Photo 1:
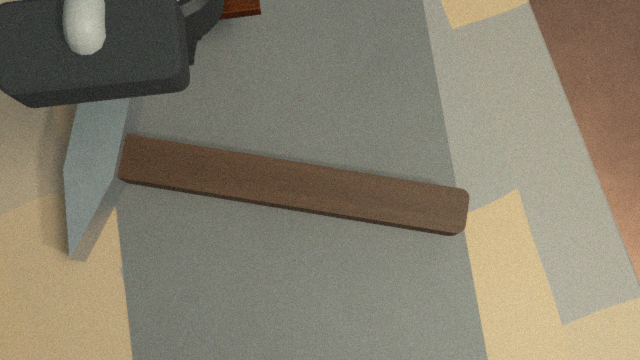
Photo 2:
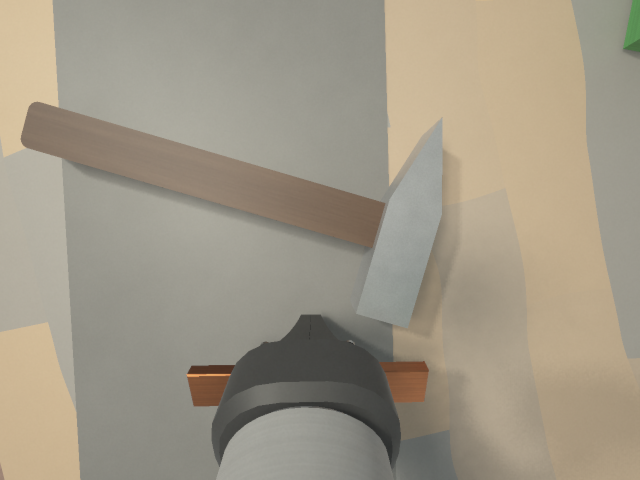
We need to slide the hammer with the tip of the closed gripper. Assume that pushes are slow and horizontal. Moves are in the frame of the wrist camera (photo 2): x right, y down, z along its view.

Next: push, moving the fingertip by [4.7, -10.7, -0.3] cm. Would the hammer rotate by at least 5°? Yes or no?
Yes

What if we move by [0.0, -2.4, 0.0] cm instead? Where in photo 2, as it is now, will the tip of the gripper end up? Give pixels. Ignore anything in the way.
[310, 278]

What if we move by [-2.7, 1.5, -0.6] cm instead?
[265, 344]

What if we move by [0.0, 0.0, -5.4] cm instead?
[306, 353]

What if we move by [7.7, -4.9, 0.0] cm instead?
[437, 236]
